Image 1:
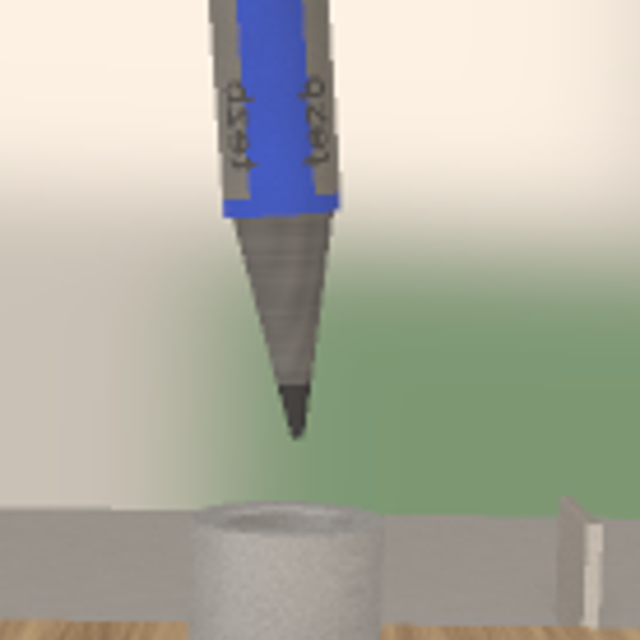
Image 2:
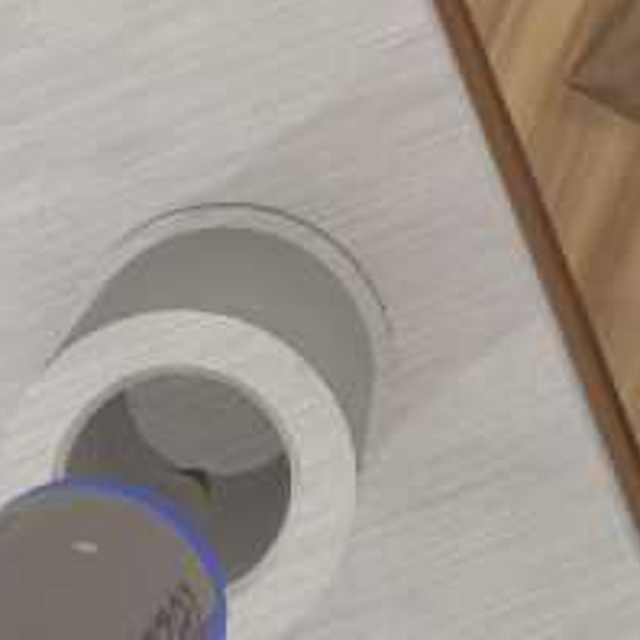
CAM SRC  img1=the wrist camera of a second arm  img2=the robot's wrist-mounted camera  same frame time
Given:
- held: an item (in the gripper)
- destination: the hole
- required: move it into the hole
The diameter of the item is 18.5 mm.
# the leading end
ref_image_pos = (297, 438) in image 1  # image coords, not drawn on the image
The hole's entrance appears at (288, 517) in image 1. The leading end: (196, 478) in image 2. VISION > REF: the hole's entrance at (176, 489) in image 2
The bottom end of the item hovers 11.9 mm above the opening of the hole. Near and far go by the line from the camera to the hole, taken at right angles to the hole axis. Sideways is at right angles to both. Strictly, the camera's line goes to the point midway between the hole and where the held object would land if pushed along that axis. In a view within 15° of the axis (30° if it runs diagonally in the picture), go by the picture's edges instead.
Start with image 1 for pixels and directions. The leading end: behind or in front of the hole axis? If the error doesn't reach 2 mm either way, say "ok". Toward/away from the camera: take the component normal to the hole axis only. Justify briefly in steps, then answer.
Image 1: leading end at (297, 438), hole at (288, 517)
Image 2: leading end at (196, 478), hole at (176, 489)
Let g be the gap along the axis, d the offset away from image 1's camera, and s the offset to the right in image 1
s ≈ 1.1 mm
In image 1 it looks 12.5 mm out along the axis: 0.98 g + 0.18 d = 12.5
In image 2 it looks -1.3 mm out along the axis: 0.27 g - 0.96 d + 0.02 s = -1.3
Solving: g = 11.9 mm, d = 4.7 mm
=> behind
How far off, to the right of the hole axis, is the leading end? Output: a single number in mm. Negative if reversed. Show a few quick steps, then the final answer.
Leading end at (297, 438), hole at (288, 517)
Gap along the axis ≈ 11.9 mm
Pushed straight in, it lands at (295, 512)
Its miss has a component of 7.0 px to the right
Scale that way ≈ 6.35 px/mm
Offset = 7.0 / 6.35 = 1.1 mm
=> +1.1
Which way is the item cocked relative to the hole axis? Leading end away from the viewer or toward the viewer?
away
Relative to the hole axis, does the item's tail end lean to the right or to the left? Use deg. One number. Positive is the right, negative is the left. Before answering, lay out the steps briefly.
Leading end at (297, 438)
50 mm back along its center line: (276, 120)
If it were straight, that would be at (307, 120)
The difference has a component of 30.2 px to the left
At about 6.44 px/mm, that's 30.2 / 6.44 = 4.7 mm
Its tail end leans asin(4.7 / 50) = 5° that way, so its leading end points to the right
=> -5
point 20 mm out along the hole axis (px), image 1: (292, 390)
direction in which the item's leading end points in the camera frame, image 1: [0.06, 0.99, 0.12]
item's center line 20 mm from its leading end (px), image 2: (140, 549)
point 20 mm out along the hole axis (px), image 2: (147, 559)
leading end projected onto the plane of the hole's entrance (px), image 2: (211, 442)
